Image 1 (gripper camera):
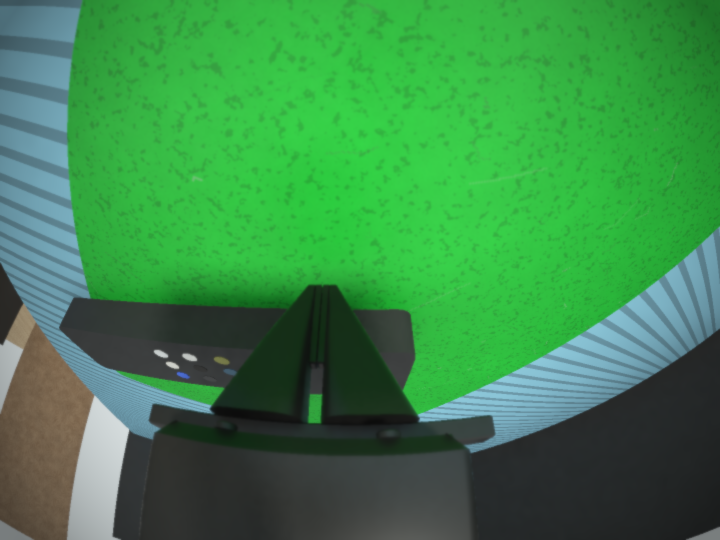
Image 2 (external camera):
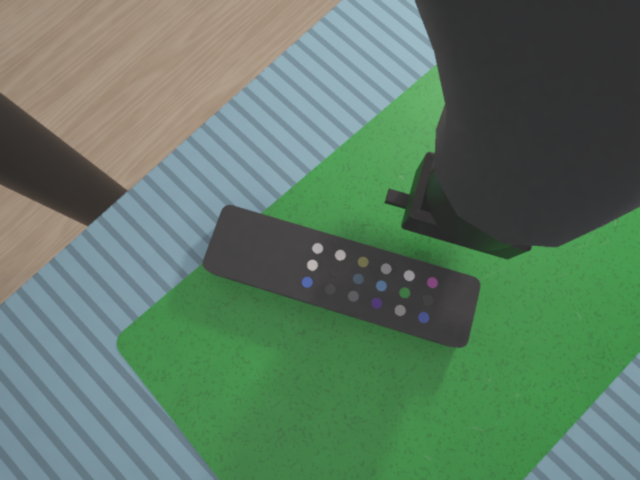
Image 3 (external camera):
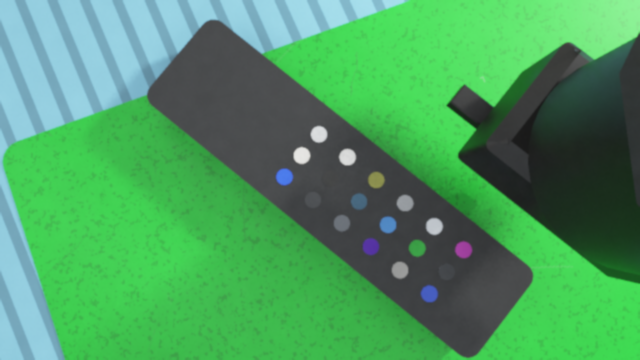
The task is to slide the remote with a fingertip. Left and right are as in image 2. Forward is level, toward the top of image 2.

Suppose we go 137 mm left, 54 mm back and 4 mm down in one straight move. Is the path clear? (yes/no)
no
